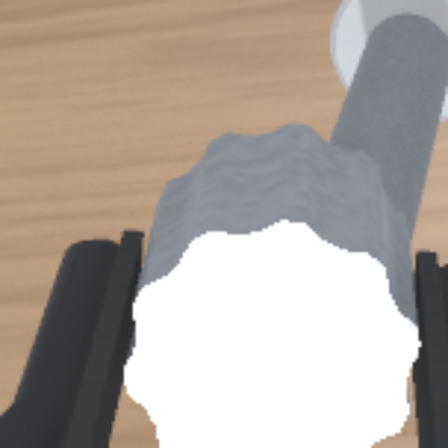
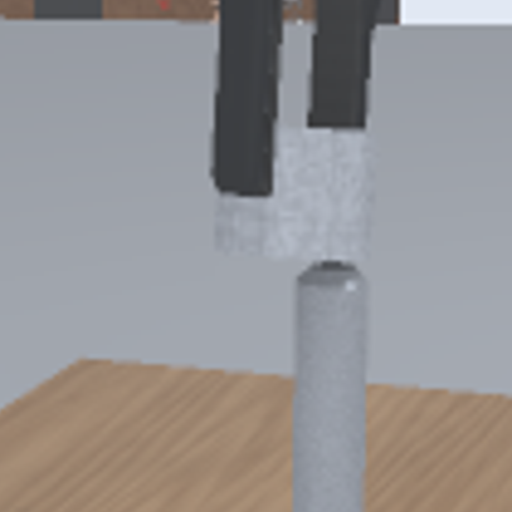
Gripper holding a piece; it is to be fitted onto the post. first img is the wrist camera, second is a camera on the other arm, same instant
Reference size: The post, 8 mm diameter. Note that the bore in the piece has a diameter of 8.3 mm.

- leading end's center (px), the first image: (280,246)
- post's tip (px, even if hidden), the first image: (339,284)
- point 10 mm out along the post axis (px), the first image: (313,369)
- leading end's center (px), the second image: (291,255)
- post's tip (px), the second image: (332,266)
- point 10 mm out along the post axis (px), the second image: (334,175)
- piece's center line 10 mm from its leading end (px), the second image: (297,162)
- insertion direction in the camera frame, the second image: [0.00, 0.98, 0.20]
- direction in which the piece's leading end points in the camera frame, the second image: [-0.06, 1.00, 0.06]
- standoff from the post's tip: 1.5 mm
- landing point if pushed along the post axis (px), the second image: (291,268)
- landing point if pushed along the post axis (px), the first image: (284,234)
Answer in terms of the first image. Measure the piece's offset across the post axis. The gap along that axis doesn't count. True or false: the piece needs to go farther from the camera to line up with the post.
True
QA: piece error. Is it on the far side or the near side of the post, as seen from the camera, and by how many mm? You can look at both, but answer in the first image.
Near side, 2.0 mm
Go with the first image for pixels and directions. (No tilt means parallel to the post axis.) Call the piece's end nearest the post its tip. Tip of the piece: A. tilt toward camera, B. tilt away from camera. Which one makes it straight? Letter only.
A
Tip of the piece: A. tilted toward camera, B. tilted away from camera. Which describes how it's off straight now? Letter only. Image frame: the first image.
B
